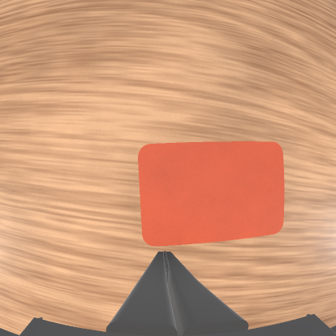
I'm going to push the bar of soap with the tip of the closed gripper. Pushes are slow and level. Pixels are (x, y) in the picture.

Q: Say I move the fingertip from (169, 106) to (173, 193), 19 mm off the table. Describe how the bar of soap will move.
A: It slides, and turns counterclockwise by about 30° (seen from above).
